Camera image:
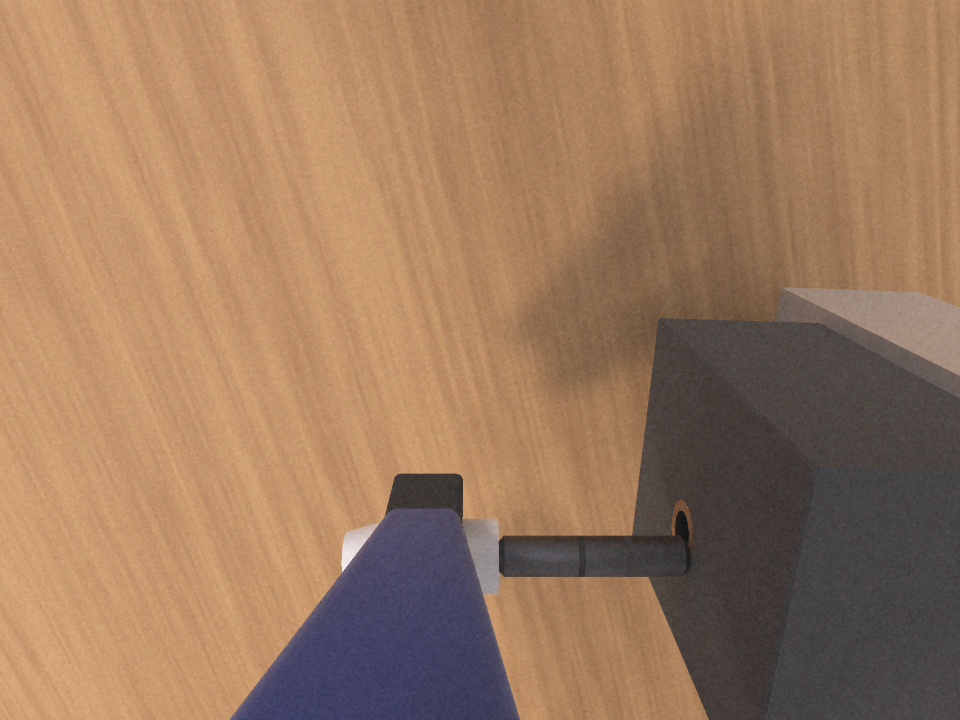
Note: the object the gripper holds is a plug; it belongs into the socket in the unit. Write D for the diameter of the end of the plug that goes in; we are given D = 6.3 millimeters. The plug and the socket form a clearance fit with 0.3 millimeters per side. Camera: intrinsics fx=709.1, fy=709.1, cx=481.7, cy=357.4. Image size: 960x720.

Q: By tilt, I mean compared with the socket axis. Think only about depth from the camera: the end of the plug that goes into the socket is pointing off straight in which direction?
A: Toward the camera

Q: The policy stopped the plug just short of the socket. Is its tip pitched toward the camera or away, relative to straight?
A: Its tip is pitched toward the camera.

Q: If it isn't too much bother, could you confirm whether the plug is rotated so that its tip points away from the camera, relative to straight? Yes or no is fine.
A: No

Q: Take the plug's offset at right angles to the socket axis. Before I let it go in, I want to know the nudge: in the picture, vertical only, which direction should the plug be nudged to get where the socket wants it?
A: Up

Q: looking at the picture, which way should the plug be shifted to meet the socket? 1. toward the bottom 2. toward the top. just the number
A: 2

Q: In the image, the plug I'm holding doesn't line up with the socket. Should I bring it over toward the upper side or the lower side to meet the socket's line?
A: upper

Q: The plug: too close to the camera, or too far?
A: Too close

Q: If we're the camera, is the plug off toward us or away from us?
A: toward us

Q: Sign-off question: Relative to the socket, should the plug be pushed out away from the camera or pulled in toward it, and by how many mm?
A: Out away from the camera, 2.5 mm
